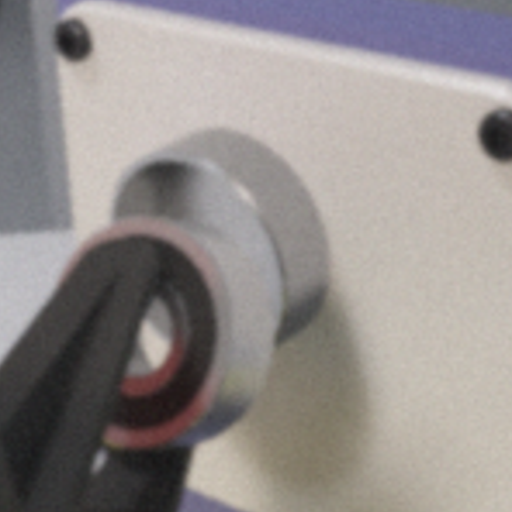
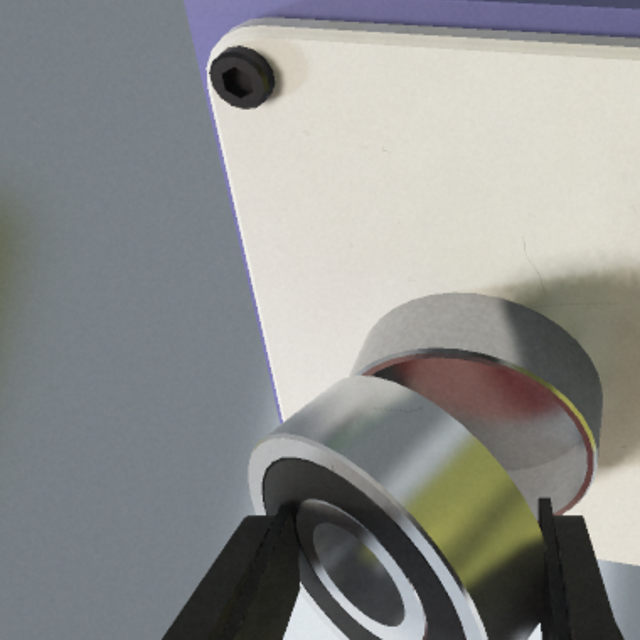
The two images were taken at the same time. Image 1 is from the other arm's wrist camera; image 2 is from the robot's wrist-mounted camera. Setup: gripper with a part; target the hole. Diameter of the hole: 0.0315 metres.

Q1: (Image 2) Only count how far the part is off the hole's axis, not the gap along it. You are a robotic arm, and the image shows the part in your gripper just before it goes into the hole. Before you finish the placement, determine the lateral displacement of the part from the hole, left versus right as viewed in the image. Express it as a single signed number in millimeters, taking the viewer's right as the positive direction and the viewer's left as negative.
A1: -2 mm
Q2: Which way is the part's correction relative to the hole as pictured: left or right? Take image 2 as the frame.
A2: Right
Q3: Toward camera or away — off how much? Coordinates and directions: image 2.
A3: 12 mm toward the camera.
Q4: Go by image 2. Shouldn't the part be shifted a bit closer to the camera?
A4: No
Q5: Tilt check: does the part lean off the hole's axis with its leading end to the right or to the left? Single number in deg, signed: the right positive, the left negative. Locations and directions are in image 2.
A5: 26
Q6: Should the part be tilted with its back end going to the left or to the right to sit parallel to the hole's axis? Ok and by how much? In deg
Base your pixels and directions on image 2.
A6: Right, 26°
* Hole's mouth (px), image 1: (192, 262)
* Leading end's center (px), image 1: (177, 334)
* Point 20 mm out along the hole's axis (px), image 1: (97, 315)
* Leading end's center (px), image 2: (424, 506)
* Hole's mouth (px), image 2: (462, 449)
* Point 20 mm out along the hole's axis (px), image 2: (424, 598)
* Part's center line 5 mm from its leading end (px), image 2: (390, 541)
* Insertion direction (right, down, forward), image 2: [0.18, -0.56, 0.81]
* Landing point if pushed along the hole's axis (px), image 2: (461, 378)
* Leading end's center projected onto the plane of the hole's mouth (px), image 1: (260, 285)
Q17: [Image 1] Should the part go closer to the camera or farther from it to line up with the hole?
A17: Farther
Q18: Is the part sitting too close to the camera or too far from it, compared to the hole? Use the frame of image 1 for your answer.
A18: Too close
